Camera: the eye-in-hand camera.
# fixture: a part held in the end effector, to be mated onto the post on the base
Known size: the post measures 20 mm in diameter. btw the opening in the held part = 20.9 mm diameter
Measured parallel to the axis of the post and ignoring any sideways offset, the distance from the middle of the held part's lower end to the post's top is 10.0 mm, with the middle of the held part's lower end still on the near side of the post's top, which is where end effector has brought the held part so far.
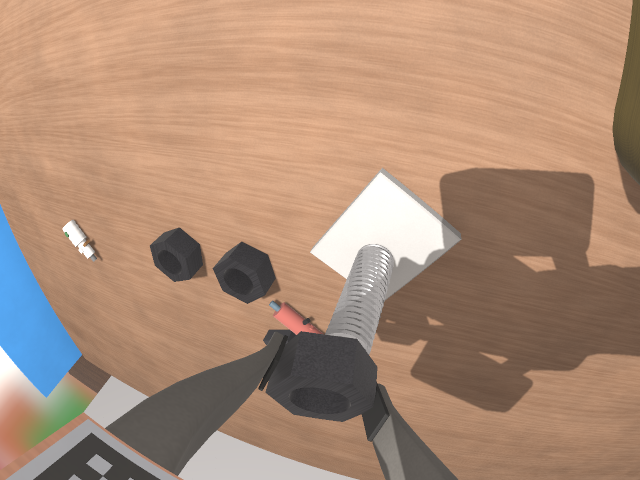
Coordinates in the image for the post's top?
(344, 351)

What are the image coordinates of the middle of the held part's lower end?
(326, 359)

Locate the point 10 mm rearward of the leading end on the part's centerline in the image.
(322, 383)

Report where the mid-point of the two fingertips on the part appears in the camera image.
(324, 370)

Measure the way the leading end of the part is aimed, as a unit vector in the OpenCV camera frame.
[0.15, -0.63, 0.76]

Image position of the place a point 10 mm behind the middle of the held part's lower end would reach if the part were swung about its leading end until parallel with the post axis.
(317, 382)

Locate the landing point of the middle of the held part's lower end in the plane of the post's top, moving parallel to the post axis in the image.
(334, 339)

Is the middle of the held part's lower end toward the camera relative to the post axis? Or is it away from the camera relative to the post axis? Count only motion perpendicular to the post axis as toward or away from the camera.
Toward

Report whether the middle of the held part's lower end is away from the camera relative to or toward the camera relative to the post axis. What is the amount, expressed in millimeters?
5 mm toward

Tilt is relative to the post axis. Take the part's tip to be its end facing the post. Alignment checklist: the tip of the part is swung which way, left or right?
left

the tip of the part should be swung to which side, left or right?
right

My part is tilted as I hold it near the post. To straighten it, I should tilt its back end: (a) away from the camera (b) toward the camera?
b

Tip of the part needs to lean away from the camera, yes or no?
Yes
